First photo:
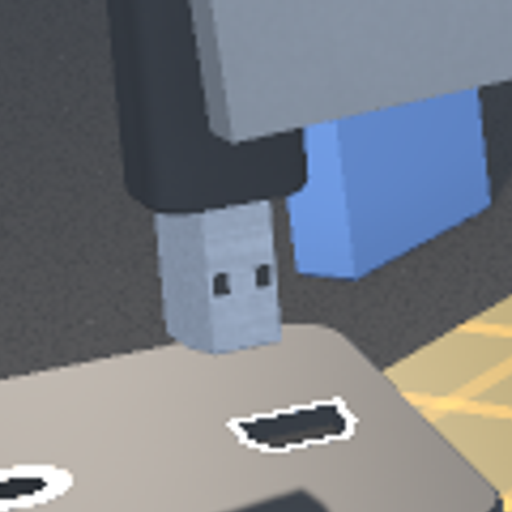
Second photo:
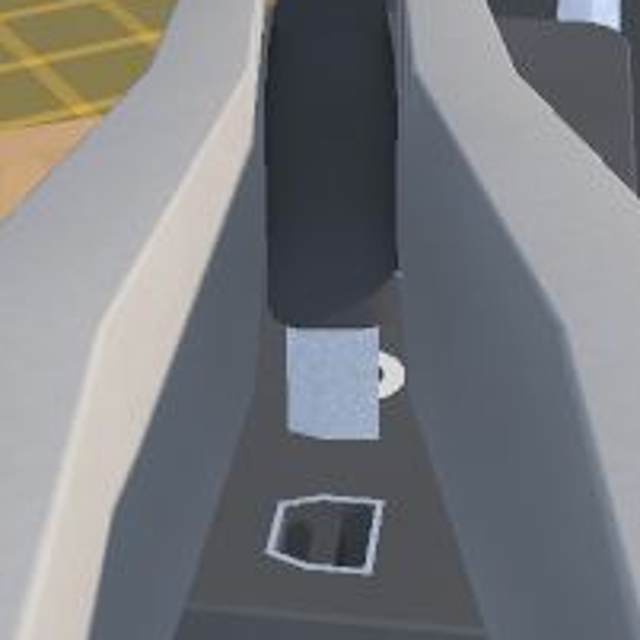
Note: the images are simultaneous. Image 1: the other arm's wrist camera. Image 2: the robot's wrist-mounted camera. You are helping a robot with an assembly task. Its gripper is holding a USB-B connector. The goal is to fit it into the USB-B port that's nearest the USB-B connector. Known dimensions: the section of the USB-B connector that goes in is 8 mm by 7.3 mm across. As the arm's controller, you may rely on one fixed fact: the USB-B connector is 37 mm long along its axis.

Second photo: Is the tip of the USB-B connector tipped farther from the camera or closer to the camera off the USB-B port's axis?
farther
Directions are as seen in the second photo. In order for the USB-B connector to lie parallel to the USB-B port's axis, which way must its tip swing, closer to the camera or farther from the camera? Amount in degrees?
closer, 3°
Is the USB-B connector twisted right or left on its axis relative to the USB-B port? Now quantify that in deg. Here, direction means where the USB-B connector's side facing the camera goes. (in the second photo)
right, 8°
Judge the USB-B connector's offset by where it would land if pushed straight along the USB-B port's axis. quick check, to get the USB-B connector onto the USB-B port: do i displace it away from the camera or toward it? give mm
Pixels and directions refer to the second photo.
toward the camera, 4.2 mm
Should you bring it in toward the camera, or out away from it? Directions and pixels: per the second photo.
In toward the camera
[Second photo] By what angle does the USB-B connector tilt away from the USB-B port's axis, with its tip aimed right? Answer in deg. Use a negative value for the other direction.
0
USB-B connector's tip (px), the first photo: (230, 337)
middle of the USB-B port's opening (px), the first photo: (296, 427)
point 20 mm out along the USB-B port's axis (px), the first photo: (264, 190)
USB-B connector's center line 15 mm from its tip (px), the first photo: (214, 154)
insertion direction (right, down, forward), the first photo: [0.09, 0.93, 0.37]
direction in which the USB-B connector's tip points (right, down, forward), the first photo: [0.05, 0.94, 0.35]
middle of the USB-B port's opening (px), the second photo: (324, 532)
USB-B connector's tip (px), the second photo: (333, 410)
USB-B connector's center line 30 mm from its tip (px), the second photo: (330, 84)
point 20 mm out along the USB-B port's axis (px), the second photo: (323, 315)
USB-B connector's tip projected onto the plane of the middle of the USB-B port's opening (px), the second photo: (333, 499)
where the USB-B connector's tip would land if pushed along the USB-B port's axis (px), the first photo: (245, 438)
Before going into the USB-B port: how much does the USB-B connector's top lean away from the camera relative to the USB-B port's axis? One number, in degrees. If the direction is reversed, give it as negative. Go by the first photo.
1
